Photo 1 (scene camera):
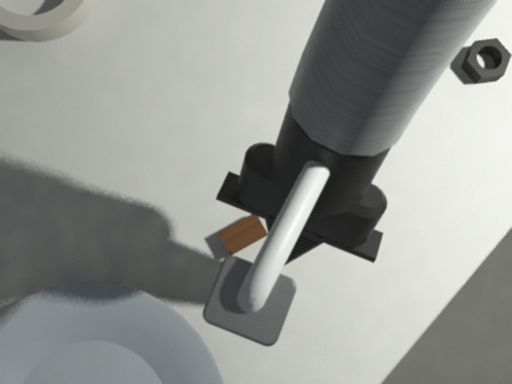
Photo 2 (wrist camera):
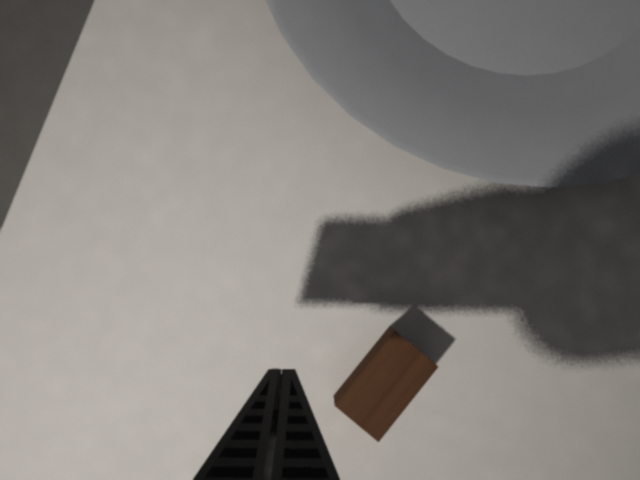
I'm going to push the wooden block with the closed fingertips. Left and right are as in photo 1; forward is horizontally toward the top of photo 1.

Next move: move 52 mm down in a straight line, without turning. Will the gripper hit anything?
Yes.
